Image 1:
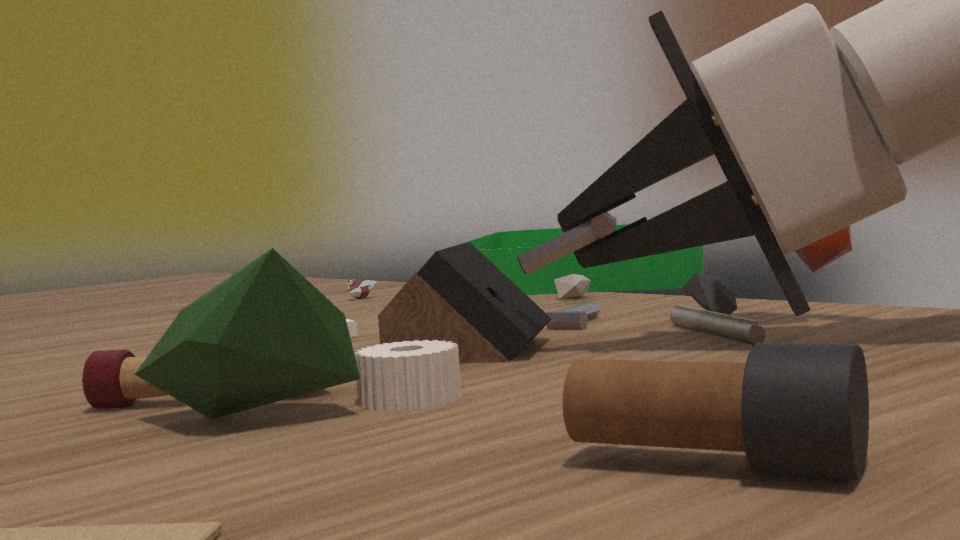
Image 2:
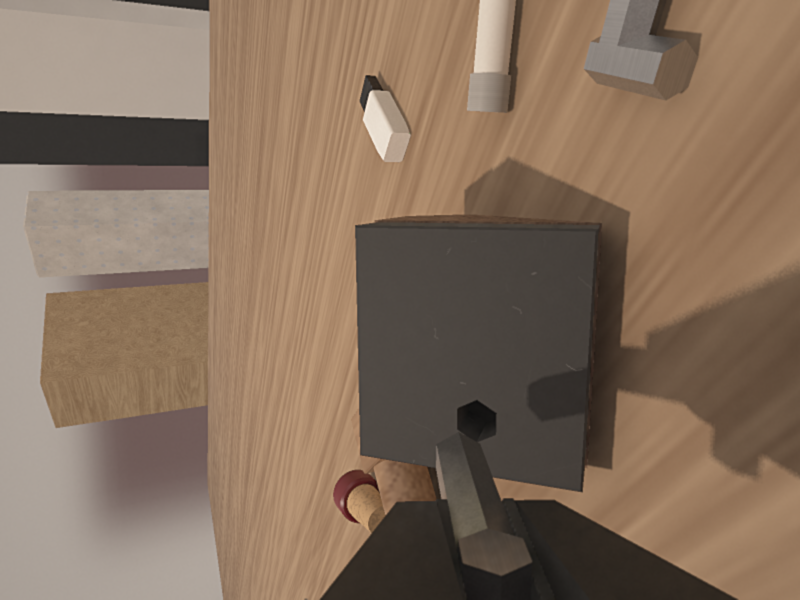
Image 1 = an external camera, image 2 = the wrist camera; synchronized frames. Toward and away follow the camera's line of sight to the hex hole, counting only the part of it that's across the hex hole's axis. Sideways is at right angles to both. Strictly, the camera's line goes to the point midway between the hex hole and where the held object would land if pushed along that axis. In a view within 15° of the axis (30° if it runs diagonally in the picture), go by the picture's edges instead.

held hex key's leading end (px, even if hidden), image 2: (457, 454)
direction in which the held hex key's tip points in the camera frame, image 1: [-0.87, 0.43, 0.22]
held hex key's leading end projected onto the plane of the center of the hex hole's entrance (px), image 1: (495, 294)
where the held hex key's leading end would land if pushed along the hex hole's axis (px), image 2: (476, 421)
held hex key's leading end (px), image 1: (522, 265)
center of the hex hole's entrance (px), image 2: (476, 421)
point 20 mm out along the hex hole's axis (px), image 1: (526, 260)
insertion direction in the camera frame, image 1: [-0.65, 0.73, 0.22]
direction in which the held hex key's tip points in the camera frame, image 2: [-0.02, -0.17, 0.99]
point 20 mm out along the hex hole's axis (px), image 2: (453, 461)
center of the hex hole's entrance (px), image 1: (495, 294)
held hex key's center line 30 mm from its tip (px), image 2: (482, 546)
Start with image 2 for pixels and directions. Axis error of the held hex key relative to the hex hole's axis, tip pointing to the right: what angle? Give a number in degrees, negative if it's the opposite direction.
-18
